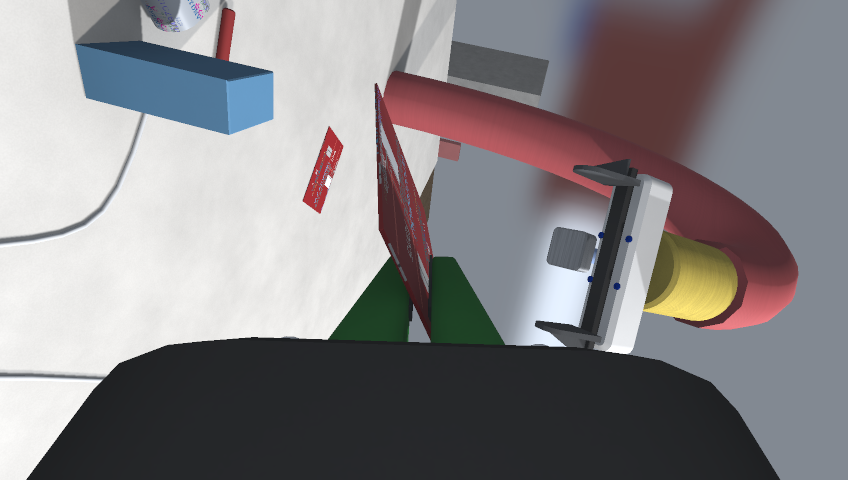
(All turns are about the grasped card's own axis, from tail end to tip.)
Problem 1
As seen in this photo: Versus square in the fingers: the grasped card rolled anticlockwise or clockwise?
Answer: anticlockwise
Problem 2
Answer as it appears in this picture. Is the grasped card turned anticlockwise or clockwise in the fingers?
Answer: anticlockwise
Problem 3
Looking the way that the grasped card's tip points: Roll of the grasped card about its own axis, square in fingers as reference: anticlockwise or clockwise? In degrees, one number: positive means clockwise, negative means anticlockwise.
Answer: -18
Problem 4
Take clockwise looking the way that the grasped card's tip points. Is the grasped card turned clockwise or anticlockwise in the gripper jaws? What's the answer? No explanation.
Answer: anticlockwise
